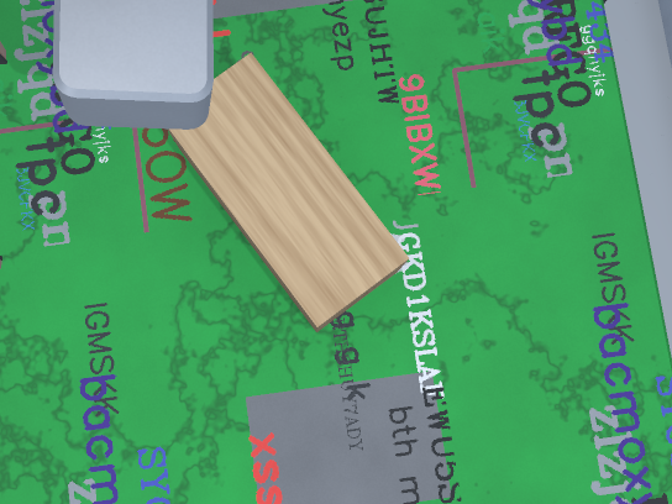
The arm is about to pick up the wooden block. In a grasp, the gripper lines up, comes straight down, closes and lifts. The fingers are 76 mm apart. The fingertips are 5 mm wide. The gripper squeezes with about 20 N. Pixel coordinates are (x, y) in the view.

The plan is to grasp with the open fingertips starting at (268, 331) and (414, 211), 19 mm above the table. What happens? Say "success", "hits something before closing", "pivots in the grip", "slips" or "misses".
success
